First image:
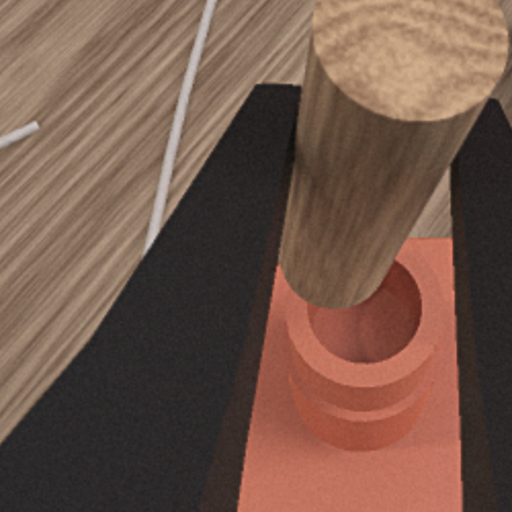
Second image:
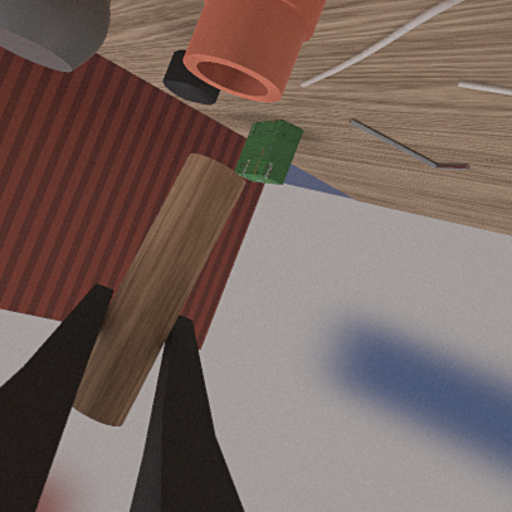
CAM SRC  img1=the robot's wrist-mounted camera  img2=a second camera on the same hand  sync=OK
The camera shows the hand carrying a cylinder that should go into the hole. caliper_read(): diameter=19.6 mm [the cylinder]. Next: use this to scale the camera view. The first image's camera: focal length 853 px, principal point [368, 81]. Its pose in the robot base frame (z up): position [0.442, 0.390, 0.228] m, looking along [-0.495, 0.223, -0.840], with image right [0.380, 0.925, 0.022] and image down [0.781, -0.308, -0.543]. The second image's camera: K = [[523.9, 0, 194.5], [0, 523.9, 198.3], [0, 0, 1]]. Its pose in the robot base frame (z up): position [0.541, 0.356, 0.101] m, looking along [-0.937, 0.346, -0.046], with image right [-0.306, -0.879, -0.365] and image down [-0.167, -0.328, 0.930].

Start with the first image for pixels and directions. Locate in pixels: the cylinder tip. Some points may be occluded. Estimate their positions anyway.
[334, 254]

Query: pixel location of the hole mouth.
[364, 305]

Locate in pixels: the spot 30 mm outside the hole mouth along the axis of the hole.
[367, 251]

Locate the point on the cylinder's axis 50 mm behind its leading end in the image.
[371, 146]

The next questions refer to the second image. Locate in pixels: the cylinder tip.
[217, 169]

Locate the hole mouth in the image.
[231, 79]

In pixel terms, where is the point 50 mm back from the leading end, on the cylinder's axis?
[141, 315]

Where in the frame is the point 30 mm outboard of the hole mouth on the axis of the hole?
[196, 168]

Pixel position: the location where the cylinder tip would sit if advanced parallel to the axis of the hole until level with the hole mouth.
[249, 87]

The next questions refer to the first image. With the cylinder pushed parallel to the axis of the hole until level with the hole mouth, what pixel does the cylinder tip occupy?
[335, 304]

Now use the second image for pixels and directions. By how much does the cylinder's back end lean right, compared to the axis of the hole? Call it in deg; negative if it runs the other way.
-6

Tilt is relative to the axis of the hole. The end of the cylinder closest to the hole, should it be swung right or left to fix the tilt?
It should be swung left.

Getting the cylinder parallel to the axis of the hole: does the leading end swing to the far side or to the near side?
near side

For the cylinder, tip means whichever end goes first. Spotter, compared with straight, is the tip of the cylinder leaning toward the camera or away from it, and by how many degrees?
Away from the camera, 6°

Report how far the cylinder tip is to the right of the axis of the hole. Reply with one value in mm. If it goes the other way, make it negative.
6.0
